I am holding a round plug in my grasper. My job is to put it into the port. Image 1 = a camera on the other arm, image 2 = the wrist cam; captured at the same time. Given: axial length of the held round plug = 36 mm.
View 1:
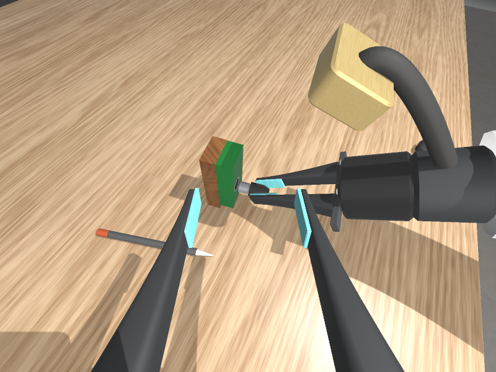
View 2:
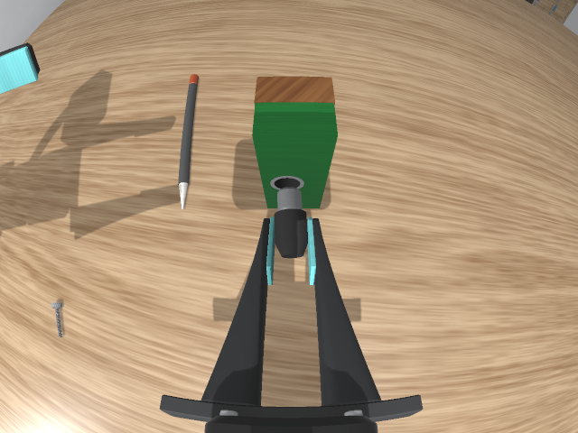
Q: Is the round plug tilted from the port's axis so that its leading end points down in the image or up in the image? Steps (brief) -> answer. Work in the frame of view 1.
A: Leading end at [238, 186]
30 mm back along its center line: [263, 192]
If it were straight, that would be at [262, 193]
The difference has a component of 0.9 px up in the image
At about 0.87 px/mm, that's 0.9 / 0.87 = 1.0 mm
Its tail end leans asin(1.0 / 30) = 2° that way, so its leading end points down in the image
Answer: down
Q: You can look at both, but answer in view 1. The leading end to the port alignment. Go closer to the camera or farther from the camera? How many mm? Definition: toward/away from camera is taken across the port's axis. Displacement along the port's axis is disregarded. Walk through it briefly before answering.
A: View 1: leading end at [238, 186], port at [236, 183]
View 2: leading end at [289, 190], port at [287, 183]
Let g be the gap along the axis, d the offset away from view 1's camera, and s the offset downward in view 1
s ≈ 2.0 mm
In view 1 it looks 2.1 mm out along the axis: 0.98 g + 0.18 d = 2.1
In view 2 it looks 1.0 mm across the axis (right is positive): 0.55 d - 0.83 s = 1.0
Solving: g = 1.3 mm, d = 4.8 mm
Answer: closer, 4.8 mm
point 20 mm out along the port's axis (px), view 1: [253, 188]
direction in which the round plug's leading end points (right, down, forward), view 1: [-0.97, -0.24, 0.08]
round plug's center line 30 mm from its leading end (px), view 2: [291, 244]
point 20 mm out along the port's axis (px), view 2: [287, 219]
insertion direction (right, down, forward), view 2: [0.00, -0.94, 0.33]
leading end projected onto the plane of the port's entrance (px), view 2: [289, 187]
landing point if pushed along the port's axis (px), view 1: [237, 185]
